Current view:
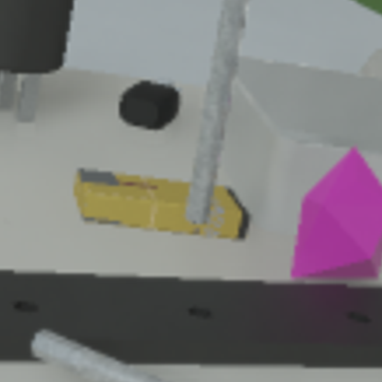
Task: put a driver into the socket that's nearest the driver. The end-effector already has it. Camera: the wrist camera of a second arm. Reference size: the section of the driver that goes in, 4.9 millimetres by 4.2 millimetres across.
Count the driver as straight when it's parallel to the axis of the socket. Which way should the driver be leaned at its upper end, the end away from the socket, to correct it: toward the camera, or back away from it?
Back away from it
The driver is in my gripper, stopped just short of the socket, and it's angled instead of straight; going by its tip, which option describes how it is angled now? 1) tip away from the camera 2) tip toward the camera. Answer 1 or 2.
1
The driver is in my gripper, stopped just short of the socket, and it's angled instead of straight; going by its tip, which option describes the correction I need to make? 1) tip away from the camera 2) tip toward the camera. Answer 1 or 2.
2
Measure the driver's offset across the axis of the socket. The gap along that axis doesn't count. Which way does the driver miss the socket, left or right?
left
